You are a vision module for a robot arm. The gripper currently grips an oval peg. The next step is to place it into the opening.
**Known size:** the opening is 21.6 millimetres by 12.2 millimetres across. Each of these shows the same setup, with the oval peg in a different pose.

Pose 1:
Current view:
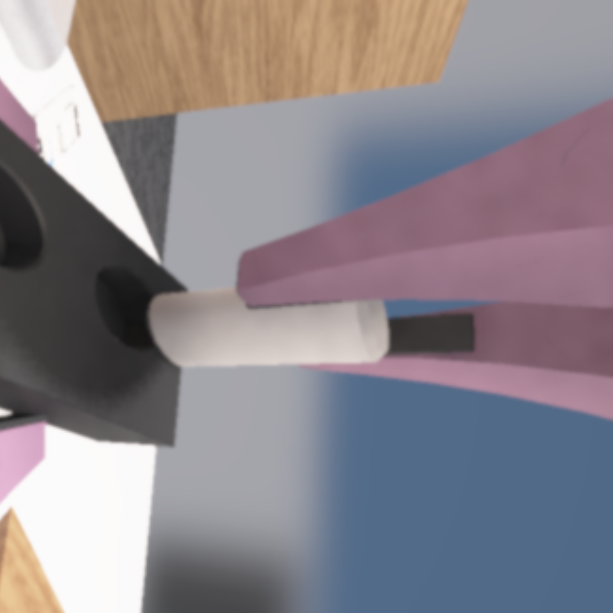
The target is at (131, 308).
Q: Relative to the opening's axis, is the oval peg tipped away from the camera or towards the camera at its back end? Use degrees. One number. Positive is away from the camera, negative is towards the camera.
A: 0.0
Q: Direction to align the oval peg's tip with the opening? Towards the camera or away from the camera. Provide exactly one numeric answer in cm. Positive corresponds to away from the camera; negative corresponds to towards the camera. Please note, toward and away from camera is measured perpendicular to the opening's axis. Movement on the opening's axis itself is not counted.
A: -1.28

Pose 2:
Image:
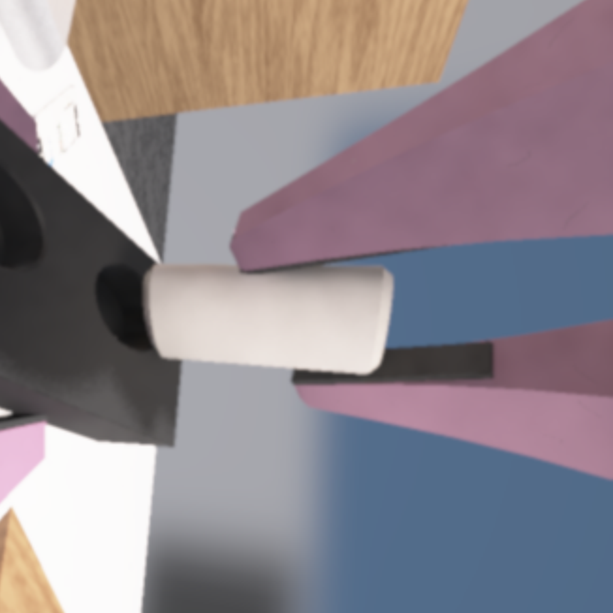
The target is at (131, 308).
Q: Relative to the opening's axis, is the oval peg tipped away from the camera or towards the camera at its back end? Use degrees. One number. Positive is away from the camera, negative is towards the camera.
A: 11.4
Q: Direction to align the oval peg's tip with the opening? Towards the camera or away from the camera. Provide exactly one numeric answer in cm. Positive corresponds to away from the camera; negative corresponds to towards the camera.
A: -0.37

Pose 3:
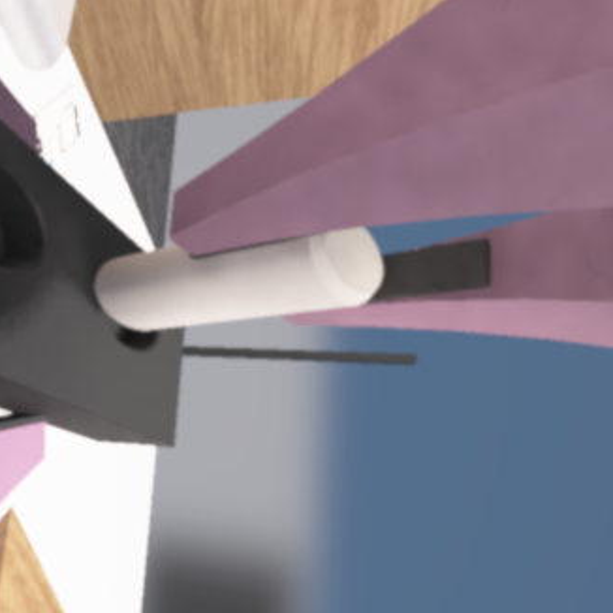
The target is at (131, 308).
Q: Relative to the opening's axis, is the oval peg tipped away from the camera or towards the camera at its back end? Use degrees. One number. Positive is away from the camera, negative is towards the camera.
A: -8.8
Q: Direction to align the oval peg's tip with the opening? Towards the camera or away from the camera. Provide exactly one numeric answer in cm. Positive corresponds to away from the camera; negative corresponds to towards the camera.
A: 0.23

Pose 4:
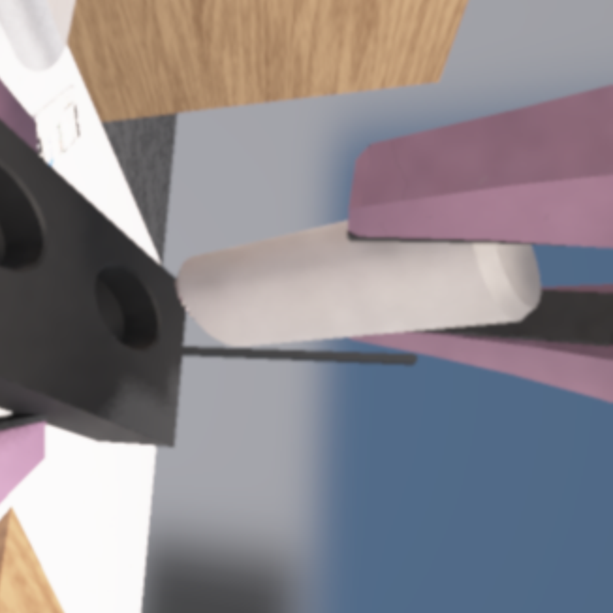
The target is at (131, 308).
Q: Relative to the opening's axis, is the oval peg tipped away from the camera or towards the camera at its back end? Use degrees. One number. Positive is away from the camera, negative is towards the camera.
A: -11.3
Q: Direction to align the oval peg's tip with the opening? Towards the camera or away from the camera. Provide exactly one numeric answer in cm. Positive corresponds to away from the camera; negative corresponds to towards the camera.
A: 0.67

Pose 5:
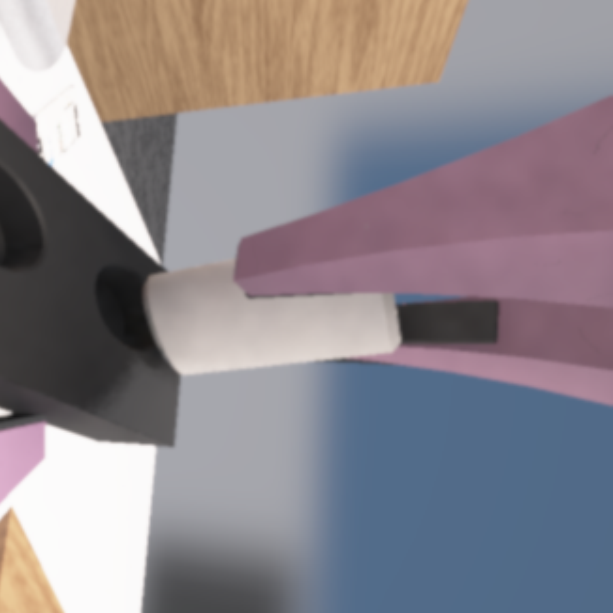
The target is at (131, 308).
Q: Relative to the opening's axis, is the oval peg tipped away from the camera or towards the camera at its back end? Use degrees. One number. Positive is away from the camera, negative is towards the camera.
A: 6.4
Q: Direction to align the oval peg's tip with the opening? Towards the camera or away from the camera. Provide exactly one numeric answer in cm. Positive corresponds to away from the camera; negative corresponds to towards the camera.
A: -0.42

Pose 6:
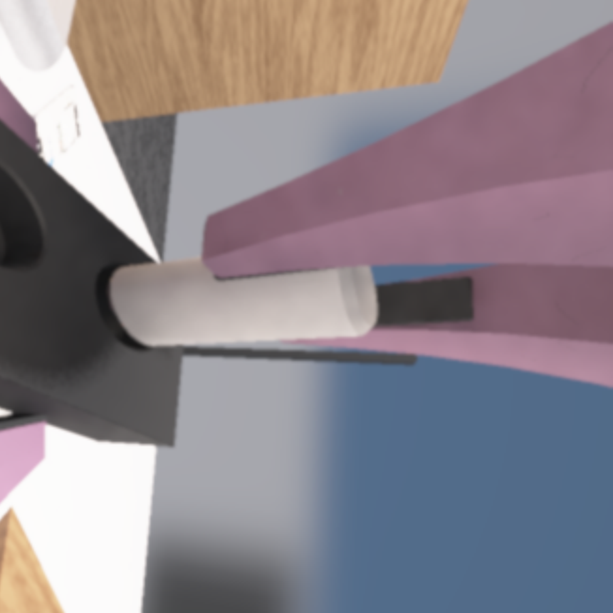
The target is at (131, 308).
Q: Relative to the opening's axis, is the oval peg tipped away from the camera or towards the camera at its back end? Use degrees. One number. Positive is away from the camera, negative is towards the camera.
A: 0.0
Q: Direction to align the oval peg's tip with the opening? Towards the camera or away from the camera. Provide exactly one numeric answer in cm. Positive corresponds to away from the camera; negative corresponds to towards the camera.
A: 0.00

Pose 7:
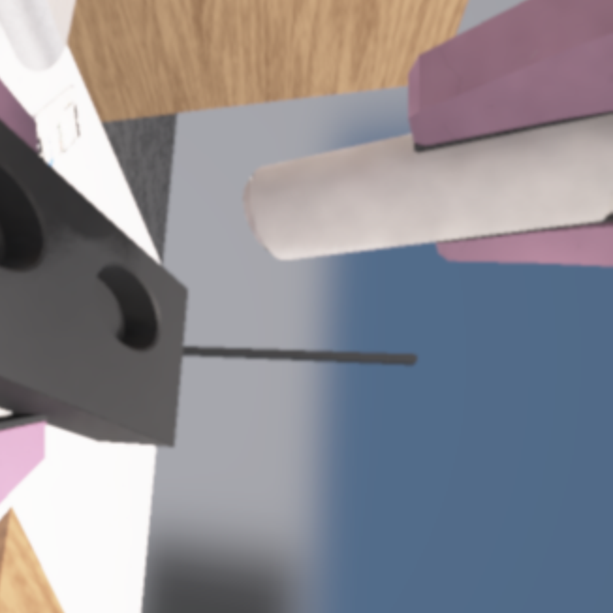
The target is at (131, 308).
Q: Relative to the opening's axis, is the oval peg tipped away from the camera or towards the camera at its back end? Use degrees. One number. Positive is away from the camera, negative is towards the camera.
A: 0.0
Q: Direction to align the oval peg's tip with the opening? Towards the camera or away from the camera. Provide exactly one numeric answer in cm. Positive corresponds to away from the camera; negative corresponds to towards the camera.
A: 0.55

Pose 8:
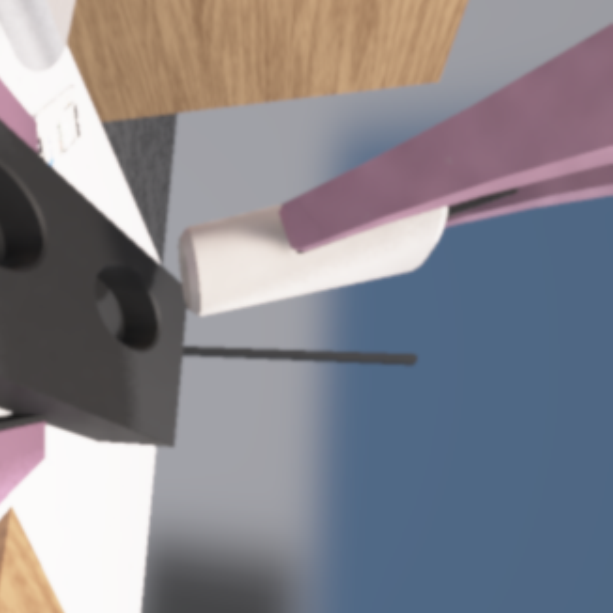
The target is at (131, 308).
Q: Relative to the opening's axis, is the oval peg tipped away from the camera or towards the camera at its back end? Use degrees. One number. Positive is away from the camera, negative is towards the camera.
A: 27.3
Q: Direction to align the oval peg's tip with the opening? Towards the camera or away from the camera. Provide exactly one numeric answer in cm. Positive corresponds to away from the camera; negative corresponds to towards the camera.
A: 0.07
